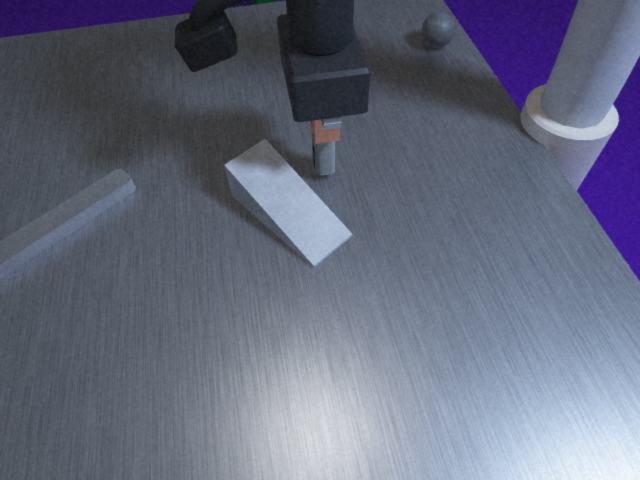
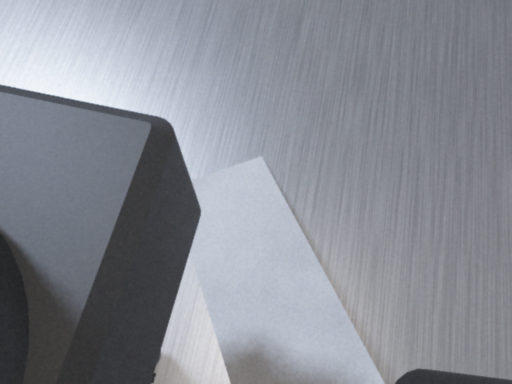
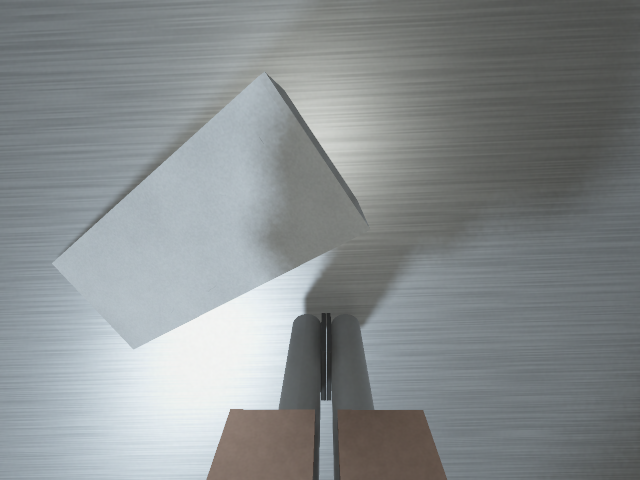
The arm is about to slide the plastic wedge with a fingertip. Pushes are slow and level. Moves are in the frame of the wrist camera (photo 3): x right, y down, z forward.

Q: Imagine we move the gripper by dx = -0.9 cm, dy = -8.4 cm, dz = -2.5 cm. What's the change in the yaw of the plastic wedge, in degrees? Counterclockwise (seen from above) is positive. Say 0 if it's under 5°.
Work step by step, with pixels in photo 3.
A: The push goes from (326, 334) to (299, 97).
In photo 3, it goes mostly up.
The center of mass is at (225, 216). Projected to the push's height, it's at (229, 213).
The push's line passes right of the center of mass.
Pushing up, right of the center of mass, turns it counterclockwise.
Answer: 44

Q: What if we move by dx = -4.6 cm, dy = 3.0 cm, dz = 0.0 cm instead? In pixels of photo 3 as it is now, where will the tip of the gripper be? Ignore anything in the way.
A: (209, 409)
